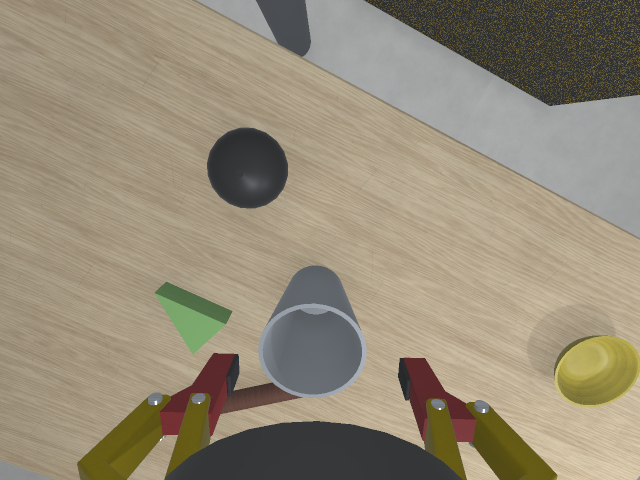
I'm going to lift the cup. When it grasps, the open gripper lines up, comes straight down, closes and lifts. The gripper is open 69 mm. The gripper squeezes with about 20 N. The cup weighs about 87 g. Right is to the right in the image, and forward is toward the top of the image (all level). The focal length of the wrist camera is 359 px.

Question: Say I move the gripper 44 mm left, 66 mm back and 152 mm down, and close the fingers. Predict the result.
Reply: It's held firmly, and lifts cleanly.
